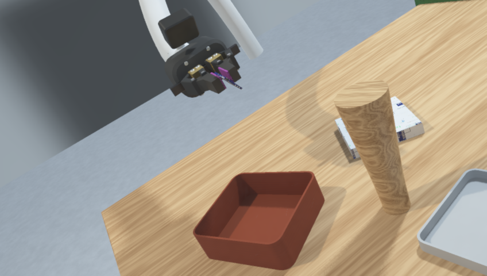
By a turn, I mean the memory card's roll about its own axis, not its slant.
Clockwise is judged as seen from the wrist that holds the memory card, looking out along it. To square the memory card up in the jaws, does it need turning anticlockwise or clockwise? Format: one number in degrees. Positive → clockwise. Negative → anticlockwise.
-25.8
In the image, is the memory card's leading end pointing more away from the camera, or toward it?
Toward
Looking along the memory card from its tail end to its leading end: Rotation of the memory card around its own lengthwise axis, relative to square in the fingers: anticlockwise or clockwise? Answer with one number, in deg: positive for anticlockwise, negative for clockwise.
-25.8
